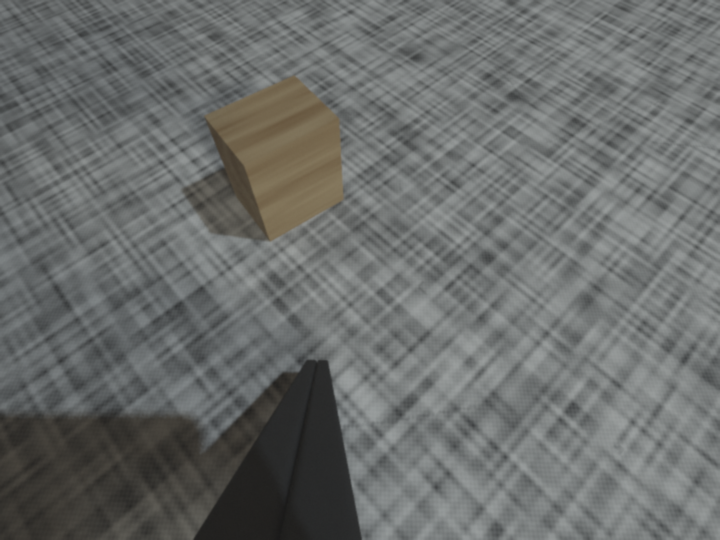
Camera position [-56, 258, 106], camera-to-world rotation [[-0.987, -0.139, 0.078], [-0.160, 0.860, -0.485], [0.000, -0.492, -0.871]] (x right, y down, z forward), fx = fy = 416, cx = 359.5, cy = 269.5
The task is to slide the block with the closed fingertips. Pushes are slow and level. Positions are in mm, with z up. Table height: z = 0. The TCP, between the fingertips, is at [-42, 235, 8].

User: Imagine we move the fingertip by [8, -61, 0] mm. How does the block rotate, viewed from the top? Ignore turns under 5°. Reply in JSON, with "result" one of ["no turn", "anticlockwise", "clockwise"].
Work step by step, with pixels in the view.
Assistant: The push goes from [318, 380] to [335, 178].
In the view, it goes mostly up.
The center of mass is at [281, 162]. Projected to the push's height, it's at [286, 181].
The push's line passes right of the center of mass.
Pushing up, right of the center of mass, turns it counterclockwise.
Answer: {"result": "anticlockwise"}
